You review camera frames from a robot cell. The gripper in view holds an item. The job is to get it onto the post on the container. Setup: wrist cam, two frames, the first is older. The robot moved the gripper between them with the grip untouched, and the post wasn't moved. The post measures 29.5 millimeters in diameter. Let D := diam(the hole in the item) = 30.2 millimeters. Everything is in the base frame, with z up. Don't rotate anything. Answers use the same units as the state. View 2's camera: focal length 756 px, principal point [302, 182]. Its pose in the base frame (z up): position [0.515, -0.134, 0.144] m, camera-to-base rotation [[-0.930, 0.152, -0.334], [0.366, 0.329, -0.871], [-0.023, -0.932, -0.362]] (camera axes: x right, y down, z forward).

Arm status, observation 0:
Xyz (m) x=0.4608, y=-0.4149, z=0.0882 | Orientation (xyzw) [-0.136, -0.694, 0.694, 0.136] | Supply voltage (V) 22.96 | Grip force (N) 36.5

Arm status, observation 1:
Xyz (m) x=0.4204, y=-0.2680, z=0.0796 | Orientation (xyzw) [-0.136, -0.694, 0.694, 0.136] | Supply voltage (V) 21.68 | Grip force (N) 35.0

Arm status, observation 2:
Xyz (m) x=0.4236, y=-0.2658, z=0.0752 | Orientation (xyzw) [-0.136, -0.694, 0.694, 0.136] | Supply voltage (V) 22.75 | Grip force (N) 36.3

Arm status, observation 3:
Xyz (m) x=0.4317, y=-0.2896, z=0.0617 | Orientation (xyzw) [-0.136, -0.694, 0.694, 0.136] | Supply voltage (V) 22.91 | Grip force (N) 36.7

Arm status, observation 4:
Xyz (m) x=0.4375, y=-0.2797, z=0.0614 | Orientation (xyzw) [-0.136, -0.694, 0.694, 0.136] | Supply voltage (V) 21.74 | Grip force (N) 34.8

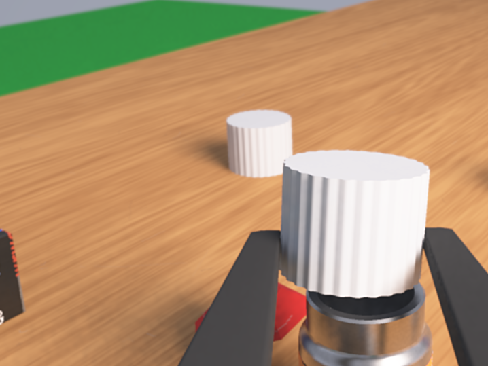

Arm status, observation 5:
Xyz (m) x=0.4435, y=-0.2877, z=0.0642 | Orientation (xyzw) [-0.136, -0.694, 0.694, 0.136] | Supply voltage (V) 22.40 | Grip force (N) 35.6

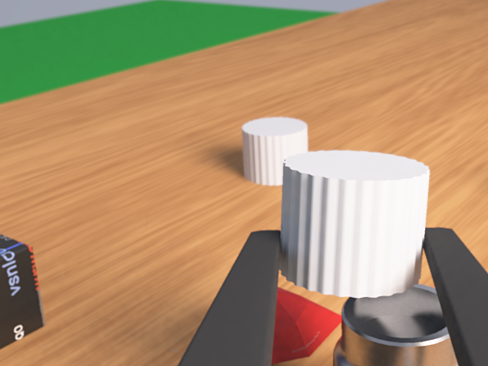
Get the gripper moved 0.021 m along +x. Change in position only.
x=0.0210, y=0.0000, z=0.0000
